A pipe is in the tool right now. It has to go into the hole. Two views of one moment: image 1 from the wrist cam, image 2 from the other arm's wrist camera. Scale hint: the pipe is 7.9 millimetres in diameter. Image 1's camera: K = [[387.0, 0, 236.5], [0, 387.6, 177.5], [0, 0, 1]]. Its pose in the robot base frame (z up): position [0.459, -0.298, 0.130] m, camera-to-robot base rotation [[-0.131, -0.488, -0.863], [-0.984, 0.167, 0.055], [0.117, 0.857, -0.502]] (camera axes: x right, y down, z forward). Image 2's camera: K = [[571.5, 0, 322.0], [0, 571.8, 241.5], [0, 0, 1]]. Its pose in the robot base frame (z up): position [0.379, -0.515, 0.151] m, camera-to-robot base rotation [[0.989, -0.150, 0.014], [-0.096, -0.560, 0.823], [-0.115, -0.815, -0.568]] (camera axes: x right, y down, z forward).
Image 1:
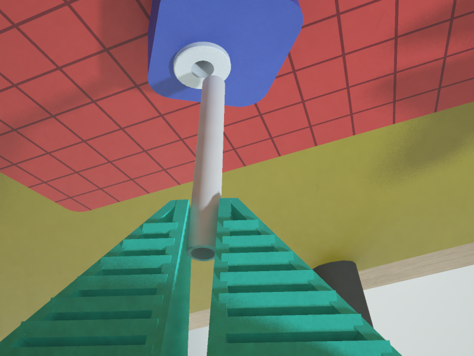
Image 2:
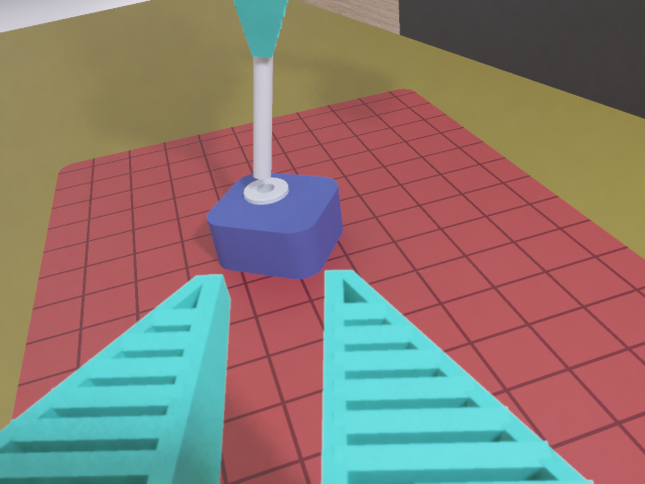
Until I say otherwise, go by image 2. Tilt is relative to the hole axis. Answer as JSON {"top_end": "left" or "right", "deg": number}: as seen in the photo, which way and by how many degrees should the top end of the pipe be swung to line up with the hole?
{"top_end": "left", "deg": 11}
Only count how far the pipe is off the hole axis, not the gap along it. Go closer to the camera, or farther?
Farther.
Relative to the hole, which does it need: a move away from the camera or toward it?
away
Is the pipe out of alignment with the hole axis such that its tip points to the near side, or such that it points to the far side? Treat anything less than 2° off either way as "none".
Near side
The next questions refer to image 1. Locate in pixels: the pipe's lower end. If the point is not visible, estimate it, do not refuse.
[213, 84]
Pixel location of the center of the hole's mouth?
[202, 69]
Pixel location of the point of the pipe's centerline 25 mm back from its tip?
[210, 134]
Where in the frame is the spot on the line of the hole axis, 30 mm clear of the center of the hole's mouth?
[209, 137]
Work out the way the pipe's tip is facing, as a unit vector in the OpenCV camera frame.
[0.00, -0.77, 0.64]
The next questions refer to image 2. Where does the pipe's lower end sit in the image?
[262, 176]
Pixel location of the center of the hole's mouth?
[265, 188]
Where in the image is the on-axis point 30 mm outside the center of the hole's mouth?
[253, 126]
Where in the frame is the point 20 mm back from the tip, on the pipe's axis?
[262, 132]
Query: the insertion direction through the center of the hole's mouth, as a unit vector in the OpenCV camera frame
[0.12, 0.81, 0.57]
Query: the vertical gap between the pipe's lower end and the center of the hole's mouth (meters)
0.0081 m
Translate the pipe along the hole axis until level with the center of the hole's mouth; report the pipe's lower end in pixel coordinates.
[265, 191]
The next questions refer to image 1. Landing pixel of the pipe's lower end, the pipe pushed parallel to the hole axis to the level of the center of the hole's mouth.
[211, 68]
